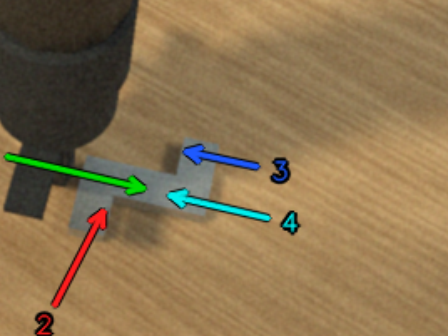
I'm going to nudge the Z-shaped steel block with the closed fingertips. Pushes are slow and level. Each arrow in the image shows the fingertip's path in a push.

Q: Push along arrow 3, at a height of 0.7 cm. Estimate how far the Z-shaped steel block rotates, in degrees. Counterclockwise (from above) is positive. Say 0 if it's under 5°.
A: 17
